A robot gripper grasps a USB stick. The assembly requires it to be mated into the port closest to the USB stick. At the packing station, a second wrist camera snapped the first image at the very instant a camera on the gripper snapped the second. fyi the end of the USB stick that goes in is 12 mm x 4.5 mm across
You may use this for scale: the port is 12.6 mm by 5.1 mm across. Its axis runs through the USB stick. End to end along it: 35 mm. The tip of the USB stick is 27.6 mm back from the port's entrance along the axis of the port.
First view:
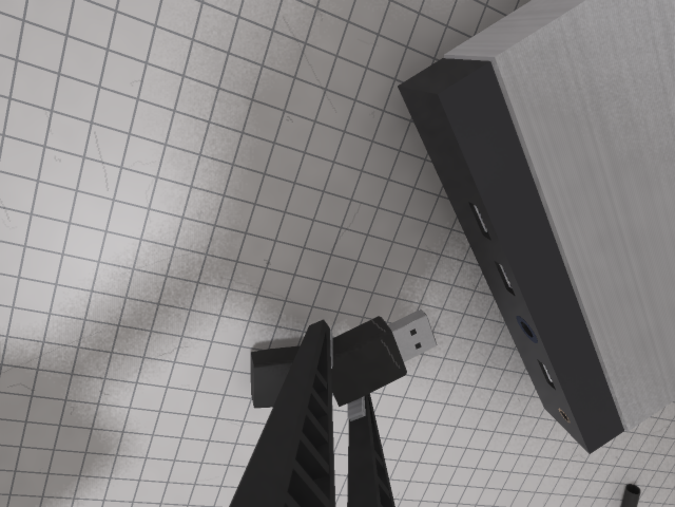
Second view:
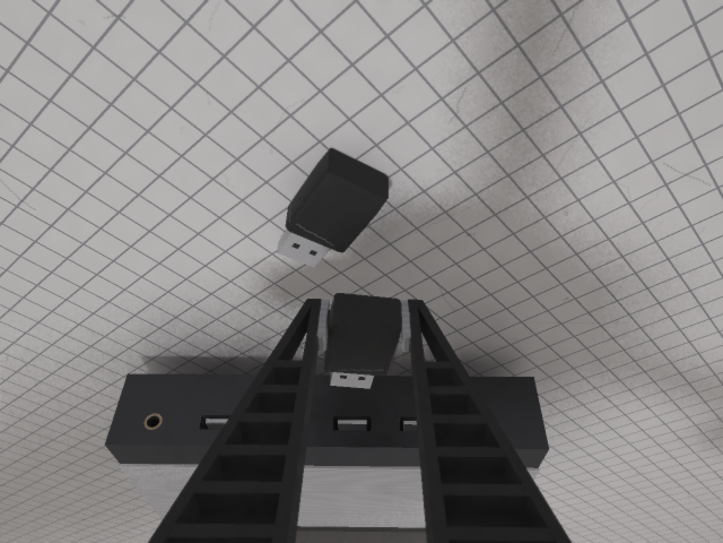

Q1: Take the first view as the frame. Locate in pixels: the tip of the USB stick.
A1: [429, 327]
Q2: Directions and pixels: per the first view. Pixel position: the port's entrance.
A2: [504, 278]
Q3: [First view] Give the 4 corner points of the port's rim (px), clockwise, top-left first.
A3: [493, 259], [502, 266], [516, 297], [506, 290]
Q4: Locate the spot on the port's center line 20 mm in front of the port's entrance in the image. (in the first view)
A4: [450, 313]
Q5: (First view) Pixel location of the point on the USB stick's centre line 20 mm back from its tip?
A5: [370, 356]
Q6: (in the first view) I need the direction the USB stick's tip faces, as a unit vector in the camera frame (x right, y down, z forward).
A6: [0.90, -0.42, 0.11]
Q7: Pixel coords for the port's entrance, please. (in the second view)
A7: [352, 423]
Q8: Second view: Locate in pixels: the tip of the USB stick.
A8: [350, 380]
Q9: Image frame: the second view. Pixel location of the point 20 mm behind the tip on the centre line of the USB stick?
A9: [359, 343]
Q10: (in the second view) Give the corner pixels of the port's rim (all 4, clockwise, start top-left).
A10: [333, 416], [371, 416], [371, 430], [332, 430]
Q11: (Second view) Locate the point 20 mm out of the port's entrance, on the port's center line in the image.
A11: [350, 393]
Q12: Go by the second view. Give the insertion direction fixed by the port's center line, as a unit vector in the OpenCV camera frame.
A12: [0.01, 0.66, 0.75]
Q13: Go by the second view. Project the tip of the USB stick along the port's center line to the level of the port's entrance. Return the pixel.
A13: [352, 423]
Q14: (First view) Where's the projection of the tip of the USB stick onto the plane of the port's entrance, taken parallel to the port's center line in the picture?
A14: [504, 278]
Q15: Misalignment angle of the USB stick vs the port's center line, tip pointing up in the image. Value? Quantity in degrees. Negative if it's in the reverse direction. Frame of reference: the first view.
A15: -6
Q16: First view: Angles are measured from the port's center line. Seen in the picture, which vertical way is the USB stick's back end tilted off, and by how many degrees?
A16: Up, 6°
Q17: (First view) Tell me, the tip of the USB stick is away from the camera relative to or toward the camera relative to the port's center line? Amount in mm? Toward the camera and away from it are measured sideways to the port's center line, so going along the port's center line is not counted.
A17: 0.0 mm
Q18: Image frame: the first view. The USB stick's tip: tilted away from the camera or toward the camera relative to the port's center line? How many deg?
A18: 5° away
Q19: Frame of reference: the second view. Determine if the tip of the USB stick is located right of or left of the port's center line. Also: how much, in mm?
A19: 0.0 mm
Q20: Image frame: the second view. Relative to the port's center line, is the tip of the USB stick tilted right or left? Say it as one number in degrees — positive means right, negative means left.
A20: -8
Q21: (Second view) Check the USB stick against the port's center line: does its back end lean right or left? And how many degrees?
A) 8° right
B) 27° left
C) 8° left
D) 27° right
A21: A
